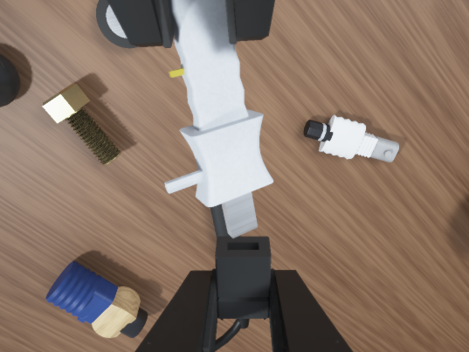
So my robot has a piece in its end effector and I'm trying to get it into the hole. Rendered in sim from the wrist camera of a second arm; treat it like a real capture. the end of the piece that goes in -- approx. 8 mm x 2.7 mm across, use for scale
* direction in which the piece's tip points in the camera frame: [0.16, 0.91, 0.38]
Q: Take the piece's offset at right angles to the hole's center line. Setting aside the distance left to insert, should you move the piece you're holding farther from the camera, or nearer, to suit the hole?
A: Farther
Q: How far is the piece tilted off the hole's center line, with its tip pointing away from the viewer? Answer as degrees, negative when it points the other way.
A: 0
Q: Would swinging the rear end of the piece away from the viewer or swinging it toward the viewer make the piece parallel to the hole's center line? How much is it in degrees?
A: 0°
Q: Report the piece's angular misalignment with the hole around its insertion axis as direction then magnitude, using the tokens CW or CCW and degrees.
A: CCW 28
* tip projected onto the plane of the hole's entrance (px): (243, 253)
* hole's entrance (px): (243, 246)
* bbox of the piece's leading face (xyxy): [228, 223, 257, 238]
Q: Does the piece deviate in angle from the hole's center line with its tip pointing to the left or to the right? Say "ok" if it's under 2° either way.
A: right
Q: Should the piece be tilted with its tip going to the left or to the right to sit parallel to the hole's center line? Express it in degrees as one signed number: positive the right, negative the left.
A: -9
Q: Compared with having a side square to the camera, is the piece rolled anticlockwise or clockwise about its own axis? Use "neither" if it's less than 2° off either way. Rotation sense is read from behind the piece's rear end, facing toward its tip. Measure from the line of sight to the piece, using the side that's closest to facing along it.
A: anticlockwise
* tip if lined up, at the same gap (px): (243, 224)
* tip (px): (243, 231)
